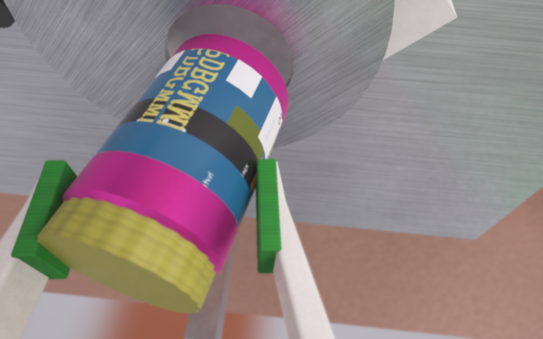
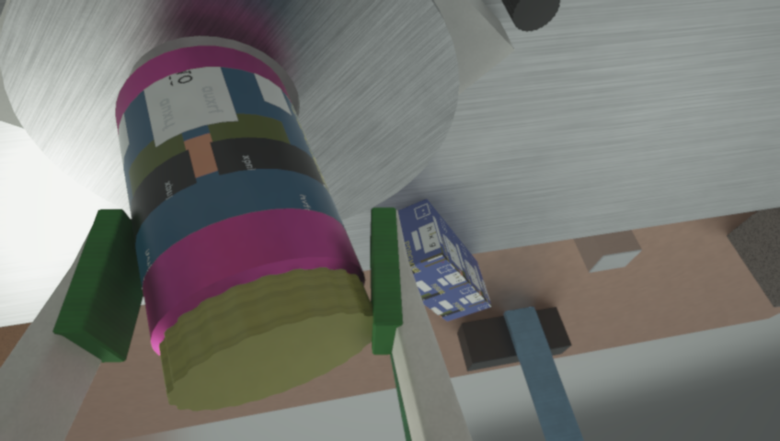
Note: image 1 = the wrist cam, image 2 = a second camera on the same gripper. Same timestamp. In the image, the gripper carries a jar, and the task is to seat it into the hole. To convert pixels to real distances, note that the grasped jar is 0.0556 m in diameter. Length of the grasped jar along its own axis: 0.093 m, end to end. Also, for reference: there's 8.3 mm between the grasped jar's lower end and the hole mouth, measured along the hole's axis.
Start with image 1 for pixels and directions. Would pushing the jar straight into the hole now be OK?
No. Swing the jar's tail end 12° right, pivoting on its leading end. Shift the jar 3 mm left and 5 mm closer to the camera. Then guide it straight in.
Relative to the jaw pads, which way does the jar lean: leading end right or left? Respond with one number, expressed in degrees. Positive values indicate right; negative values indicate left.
20
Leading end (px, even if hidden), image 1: (231, 87)
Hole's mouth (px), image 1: (229, 65)
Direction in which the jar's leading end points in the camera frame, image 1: [0.31, -0.77, 0.56]
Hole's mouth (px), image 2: (218, 106)
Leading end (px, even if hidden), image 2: (207, 112)
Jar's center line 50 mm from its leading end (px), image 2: (241, 228)
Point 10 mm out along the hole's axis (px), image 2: (218, 126)
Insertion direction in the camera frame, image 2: [-0.18, -0.83, 0.52]
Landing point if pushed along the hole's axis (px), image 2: (208, 95)
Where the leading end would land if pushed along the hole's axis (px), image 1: (234, 74)
